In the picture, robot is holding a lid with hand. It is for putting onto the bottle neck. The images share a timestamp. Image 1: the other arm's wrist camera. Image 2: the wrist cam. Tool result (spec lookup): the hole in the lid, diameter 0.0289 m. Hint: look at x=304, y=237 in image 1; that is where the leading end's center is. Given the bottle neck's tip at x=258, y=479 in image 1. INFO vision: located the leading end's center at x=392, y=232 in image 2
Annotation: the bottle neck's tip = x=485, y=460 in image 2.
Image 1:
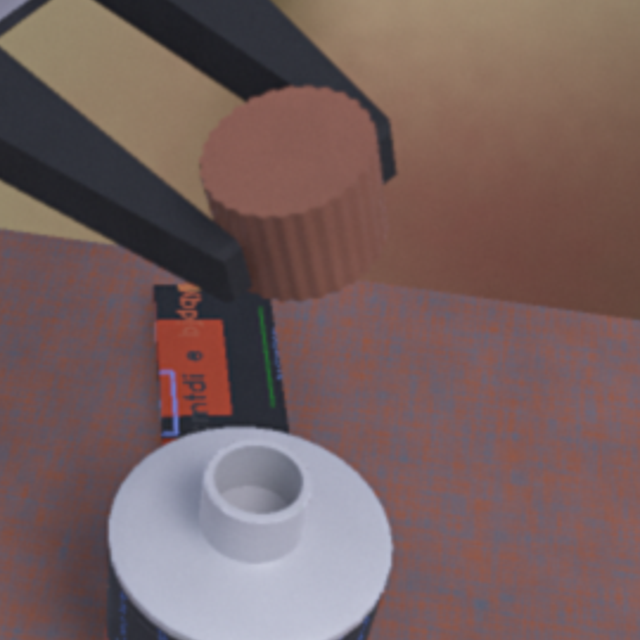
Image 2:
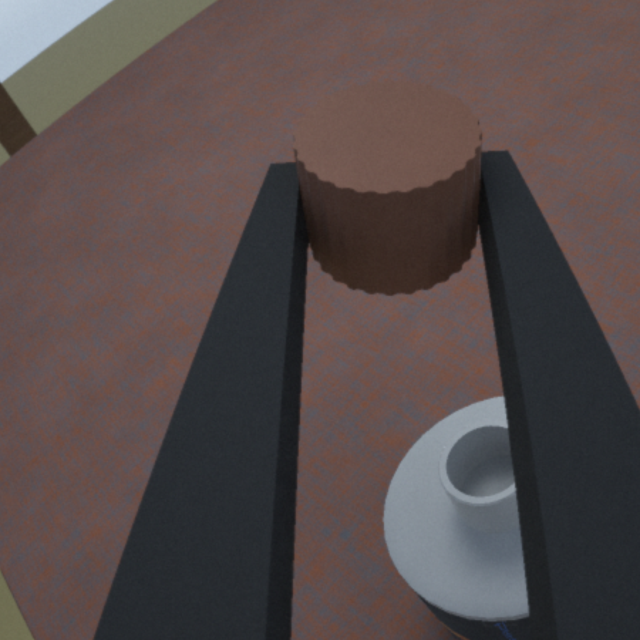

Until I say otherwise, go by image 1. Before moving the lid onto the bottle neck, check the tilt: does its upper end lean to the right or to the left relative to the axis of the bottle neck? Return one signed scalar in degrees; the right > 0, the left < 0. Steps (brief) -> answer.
Leading end at x=304, y=237
20 mm back along its center line: x=289, y=166
If it were straight, that would be at x=318, y=154
The difference has a component of 26.8 px to the left
At about 5.39 px/mm, that's 26.8 / 5.39 = 5.0 mm
Its upper end leans asin(5.0 / 20) = 14° that way, so its leading end points to the right
Answer: -14
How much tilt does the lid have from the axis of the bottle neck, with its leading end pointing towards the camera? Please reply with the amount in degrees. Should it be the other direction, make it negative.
-10
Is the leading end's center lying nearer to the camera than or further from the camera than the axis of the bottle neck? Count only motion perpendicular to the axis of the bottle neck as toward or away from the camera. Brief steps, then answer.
Image 1: leading end at x=304, y=237, bottle neck at x=258, y=479
Image 2: leading end at x=392, y=232, bottle neck at x=485, y=460
Let g be the gap along the axis, d the offset away from image 1's camera, and s the offset to the right in image 1
s ≈ 1.1 mm
In image 1 it looks 49.1 mm out along the axis: 0.64 g + 0.77 d = 49.1
In image 2 it looks 46.8 mm out along the axis: 0.55 g - 0.39 d + 0.74 s = 46.8
Solving: g = 81.1 mm, d = -3.6 mm
Answer: Nearer
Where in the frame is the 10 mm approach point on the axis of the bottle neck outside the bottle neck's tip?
x=262, y=453
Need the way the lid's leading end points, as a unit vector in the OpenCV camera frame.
[0.29, 0.50, 0.81]
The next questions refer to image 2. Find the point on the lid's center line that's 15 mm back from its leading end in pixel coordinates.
x=389, y=172
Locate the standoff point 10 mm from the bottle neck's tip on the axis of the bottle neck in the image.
x=476, y=441
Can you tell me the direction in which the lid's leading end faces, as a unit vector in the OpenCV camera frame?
[0.09, 0.68, 0.73]
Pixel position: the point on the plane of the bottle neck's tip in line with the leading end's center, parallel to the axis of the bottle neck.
x=491, y=449
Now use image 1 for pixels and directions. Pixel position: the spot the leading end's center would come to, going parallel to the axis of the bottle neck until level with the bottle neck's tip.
x=261, y=490
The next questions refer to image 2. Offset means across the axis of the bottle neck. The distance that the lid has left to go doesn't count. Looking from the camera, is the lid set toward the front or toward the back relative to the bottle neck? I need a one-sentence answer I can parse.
It is set toward the back.
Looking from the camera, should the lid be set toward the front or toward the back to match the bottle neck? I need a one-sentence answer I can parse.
It should be set toward the front.
